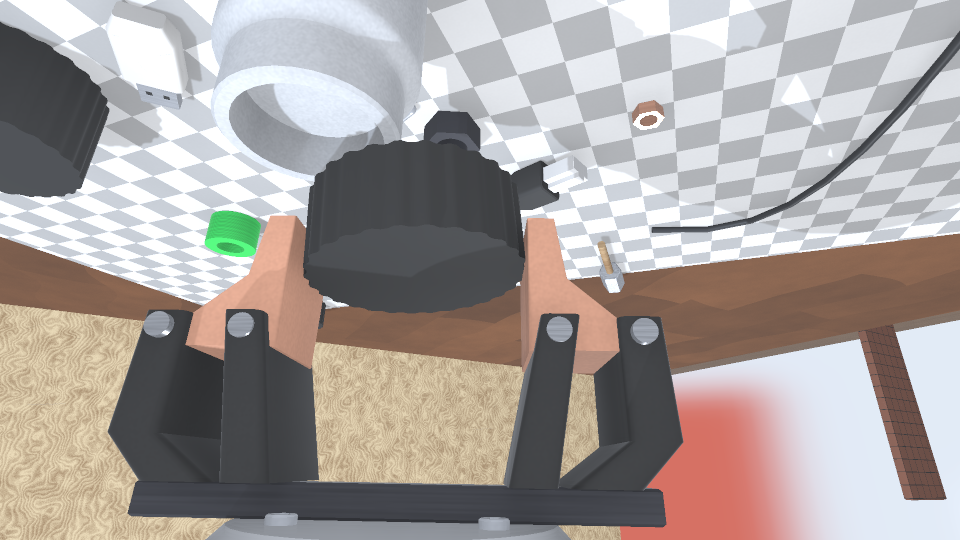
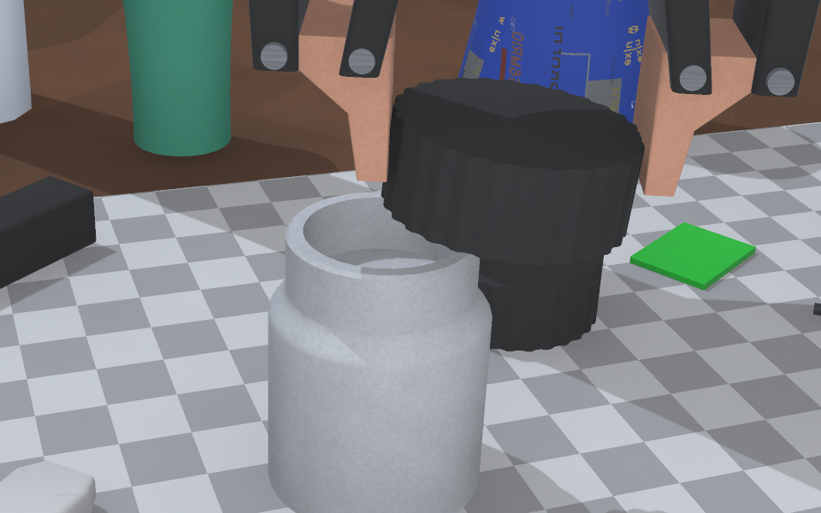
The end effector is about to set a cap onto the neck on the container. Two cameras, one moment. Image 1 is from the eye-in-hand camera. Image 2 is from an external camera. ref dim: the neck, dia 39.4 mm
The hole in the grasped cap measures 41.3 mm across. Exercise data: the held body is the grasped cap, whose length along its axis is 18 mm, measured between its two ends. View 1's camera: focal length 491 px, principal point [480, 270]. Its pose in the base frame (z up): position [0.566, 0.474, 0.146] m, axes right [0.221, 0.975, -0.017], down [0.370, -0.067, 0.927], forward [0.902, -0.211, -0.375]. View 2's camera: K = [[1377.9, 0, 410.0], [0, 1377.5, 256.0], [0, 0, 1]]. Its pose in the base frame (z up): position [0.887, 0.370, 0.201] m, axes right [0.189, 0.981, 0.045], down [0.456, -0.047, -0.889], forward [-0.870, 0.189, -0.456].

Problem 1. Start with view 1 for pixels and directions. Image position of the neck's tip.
[309, 136]
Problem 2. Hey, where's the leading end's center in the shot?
[416, 205]
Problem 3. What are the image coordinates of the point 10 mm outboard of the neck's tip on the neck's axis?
[302, 175]
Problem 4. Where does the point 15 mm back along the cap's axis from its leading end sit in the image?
[417, 265]
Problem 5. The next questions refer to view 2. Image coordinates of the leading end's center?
[503, 209]
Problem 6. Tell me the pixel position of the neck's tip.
[383, 231]
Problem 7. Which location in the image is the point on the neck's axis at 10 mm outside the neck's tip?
[385, 185]
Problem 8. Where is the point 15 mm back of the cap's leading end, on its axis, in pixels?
[516, 136]
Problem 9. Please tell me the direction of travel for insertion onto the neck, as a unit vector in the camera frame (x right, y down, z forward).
[-0.05, 0.89, 0.46]
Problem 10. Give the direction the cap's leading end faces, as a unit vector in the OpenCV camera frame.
[-0.13, 0.89, 0.43]
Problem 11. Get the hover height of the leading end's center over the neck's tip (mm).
11.0 mm
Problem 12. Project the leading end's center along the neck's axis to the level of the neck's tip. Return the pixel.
[499, 261]
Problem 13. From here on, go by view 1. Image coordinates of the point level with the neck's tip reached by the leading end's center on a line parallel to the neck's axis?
[419, 165]
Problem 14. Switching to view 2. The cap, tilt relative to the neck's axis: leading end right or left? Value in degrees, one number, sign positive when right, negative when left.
-5
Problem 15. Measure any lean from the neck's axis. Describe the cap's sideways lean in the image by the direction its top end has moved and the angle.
Right, 5°
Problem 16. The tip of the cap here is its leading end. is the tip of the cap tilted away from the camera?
no
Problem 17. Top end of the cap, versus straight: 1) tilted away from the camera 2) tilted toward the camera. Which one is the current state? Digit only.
1
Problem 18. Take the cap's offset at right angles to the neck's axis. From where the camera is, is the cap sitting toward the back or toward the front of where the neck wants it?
front
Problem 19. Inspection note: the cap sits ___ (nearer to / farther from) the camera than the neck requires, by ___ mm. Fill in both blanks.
Nearer to, 10.0 mm
